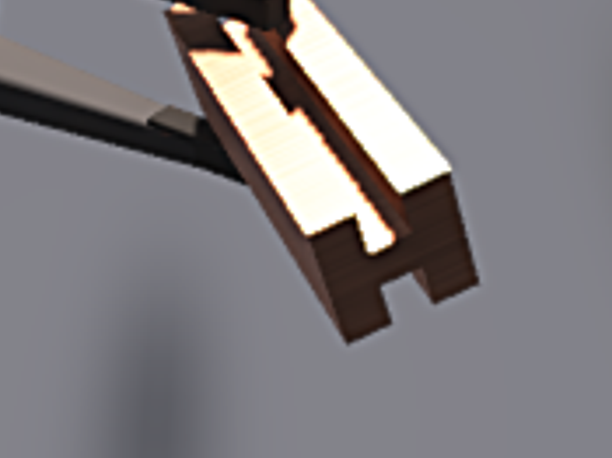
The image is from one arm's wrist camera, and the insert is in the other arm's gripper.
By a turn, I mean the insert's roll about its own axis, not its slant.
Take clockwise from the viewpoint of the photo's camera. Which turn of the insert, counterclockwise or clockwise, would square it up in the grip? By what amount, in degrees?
16° clockwise
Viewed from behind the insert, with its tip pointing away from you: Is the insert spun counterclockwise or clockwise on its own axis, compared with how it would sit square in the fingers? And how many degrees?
16° clockwise
